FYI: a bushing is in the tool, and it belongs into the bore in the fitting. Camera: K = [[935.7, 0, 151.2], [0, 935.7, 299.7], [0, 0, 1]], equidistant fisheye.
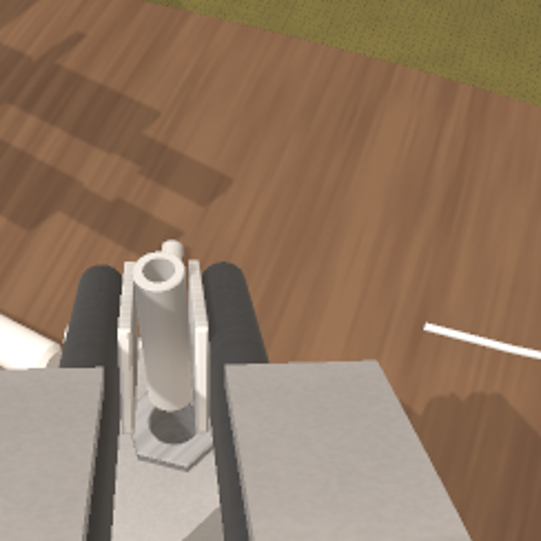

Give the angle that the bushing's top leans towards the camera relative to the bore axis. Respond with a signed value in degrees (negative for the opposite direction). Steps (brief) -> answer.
Bottom at [171, 392]
30 mm back along its center line: [159, 275]
If it were straight, that would be at [166, 292]
The difference has a component of 17.2 px further from the camera
At about 5.65 px/mm, that's 17.2 / 5.65 = 3.0 mm
Its top leans asin(3.0 / 30) = 6° that way, so its bottom points nearer to the camera
=> -6

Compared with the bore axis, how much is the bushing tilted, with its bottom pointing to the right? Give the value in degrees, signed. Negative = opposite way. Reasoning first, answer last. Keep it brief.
Bottom at [171, 392]
30 mm back along its center line: [159, 275]
If it were straight, that would be at [166, 292]
The difference has a component of 7.1 px to the left
At about 6.92 px/mm, that's 7.1 / 6.92 = 1.0 mm
Its top leans asin(1.0 / 30) = 2° that way, so its bottom points to the right
=> 2

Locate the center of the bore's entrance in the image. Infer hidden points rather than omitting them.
[174, 420]

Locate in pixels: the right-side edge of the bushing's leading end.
[193, 390]

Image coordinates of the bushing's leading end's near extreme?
[171, 411]

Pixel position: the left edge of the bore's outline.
[149, 421]

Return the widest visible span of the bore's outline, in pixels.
50

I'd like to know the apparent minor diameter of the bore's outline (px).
45

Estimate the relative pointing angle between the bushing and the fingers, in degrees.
60

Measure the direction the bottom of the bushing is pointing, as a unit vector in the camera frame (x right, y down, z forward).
[0.07, 0.64, 0.76]

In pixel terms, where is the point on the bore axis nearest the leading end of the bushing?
[173, 392]

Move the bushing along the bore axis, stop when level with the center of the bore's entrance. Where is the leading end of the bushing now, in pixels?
[172, 420]
